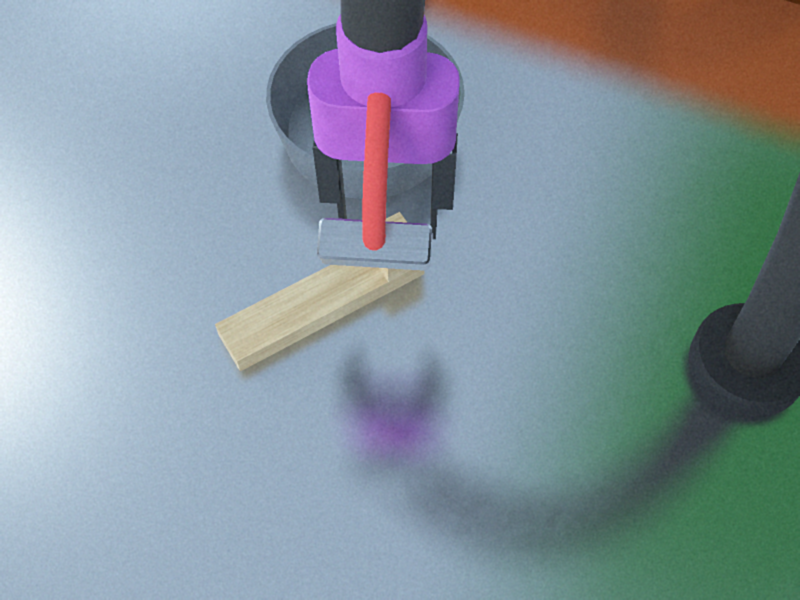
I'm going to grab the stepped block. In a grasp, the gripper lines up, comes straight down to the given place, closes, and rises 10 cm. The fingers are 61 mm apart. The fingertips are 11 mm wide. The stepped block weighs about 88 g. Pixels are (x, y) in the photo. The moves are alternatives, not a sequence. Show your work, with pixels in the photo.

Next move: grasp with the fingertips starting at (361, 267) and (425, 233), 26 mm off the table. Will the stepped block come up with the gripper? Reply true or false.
Way in: clear.
The fingers overlap it by 16 mm from their tips.
Width at the pads: 33 mm
Once gripped, the pads press on it head-on.
Weight: about 88 g
Center of mass: (338, 286), 52 mm horizontally from the middle of where it's gripped
The pads can hold that.
Answer: true

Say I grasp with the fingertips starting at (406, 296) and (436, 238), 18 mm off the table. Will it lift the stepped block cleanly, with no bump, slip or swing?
Way in: clear.
The fingers overlap it by 24 mm from their tips.
They meet a corner or a slope.
That's too steep for friction to hold.
Answer: No.

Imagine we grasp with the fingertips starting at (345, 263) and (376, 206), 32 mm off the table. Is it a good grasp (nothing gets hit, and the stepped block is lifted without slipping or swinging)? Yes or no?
Way in: clear.
The fingers overlap it by 10 mm from their tips.
They meet a corner or a slope.
That's too steep for friction to hold.
Answer: No

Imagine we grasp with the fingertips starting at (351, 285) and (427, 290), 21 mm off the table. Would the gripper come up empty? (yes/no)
Way in: clear.
Between the pads: nothing. They close 2 mm to the side of it.
Answer: yes

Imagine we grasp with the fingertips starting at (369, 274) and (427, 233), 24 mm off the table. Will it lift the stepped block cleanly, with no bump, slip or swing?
Way in: clear.
The fingers overlap it by 18 mm from their tips.
Width at the pads: 35 mm
Once gripped, the pads press on it about 10° from head-on.
Weight: about 88 g
Center of mass: (338, 286), 53 mm horizontally from the middle of where it's gripped
The pads can hold that.
Answer: Yes.
